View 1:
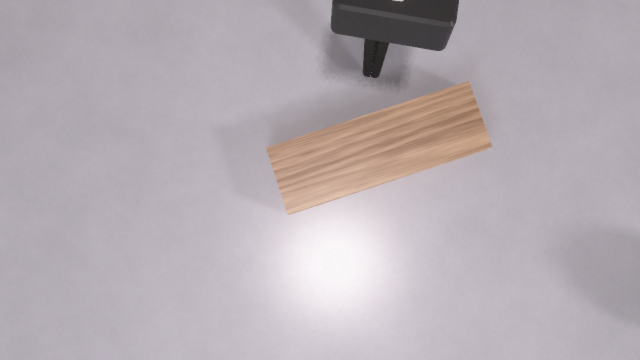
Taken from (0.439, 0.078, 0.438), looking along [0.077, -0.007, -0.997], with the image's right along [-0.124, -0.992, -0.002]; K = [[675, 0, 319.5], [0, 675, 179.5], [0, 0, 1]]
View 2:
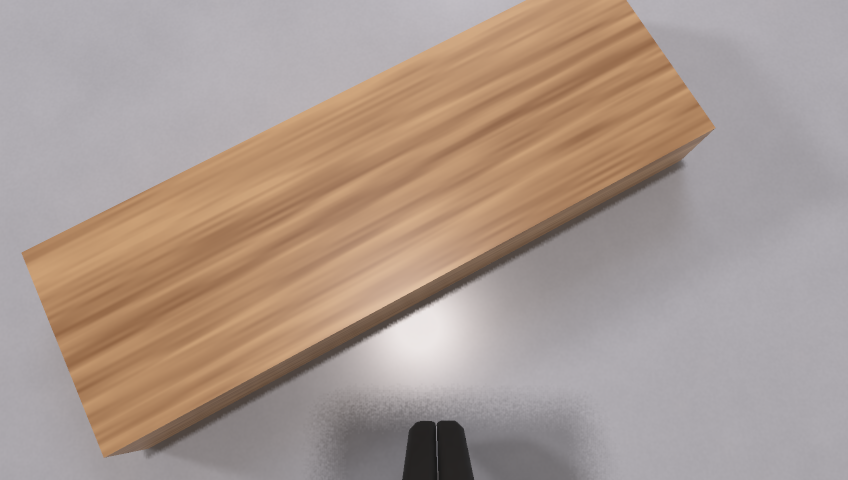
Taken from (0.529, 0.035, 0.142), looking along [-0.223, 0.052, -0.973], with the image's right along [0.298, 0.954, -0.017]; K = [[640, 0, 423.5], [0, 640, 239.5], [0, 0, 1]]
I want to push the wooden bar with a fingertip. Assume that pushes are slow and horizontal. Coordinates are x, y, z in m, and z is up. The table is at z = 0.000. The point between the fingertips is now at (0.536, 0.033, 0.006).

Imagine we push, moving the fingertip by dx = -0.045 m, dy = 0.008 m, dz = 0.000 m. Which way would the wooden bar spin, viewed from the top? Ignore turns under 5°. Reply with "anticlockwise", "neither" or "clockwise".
anticlockwise
